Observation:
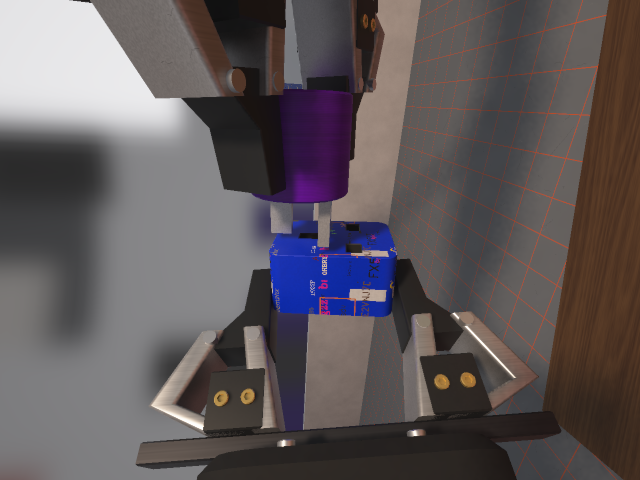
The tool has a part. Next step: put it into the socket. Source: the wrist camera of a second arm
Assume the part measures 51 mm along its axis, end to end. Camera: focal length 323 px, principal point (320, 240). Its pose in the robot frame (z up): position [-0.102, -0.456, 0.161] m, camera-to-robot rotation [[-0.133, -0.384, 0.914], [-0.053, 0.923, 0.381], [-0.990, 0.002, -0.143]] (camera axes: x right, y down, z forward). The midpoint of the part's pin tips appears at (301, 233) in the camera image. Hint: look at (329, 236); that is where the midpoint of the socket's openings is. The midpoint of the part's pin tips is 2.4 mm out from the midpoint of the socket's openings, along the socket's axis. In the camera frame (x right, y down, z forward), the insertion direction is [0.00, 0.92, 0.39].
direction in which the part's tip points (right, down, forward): [-0.02, 0.93, 0.36]
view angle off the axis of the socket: 68 degrees
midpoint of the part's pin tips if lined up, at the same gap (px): (329, 230)
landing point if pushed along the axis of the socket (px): (301, 238)
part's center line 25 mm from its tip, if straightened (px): (299, 169)

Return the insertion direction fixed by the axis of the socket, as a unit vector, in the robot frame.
[0.00, 1.00, -0.06]

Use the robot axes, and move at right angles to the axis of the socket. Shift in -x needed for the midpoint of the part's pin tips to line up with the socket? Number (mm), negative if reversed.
-1.2

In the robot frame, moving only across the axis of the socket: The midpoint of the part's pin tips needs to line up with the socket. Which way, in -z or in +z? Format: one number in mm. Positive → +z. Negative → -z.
-11.7

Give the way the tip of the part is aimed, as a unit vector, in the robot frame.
[-0.02, 1.00, -0.03]

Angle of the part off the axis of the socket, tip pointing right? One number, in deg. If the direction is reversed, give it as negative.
-1

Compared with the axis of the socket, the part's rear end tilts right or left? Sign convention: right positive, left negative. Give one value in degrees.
1

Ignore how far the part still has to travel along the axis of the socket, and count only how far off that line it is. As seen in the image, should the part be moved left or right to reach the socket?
Right

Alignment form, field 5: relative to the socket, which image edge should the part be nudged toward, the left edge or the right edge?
Right edge

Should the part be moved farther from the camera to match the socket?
Yes

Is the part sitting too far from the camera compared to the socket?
No
